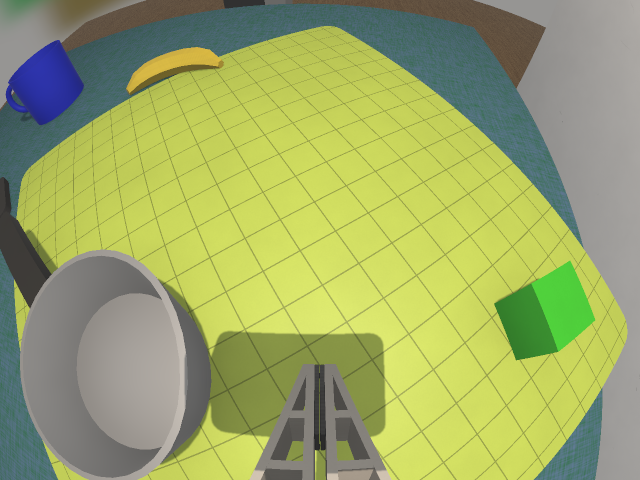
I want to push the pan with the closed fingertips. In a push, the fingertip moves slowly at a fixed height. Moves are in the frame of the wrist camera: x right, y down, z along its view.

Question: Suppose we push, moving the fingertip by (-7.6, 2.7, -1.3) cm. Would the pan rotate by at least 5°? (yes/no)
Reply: yes
